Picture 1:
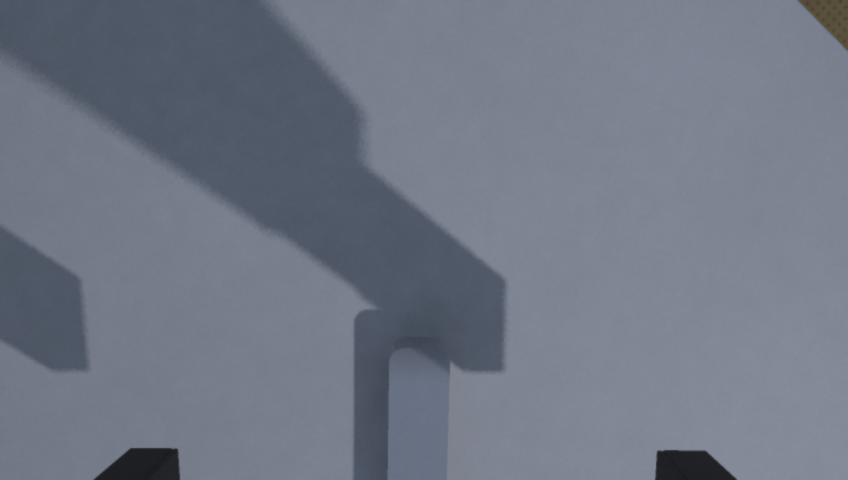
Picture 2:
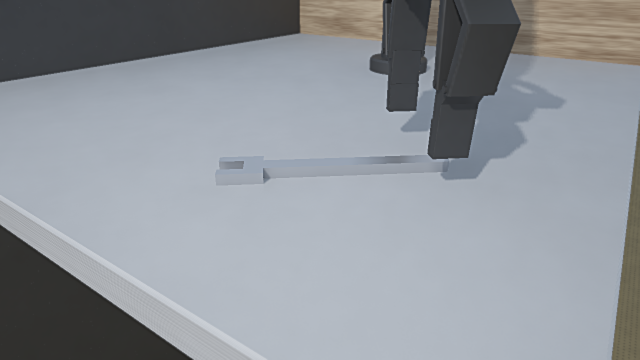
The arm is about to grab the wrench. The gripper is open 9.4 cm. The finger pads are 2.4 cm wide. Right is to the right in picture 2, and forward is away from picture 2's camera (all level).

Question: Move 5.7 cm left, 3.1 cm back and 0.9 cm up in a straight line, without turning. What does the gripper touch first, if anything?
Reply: Nothing
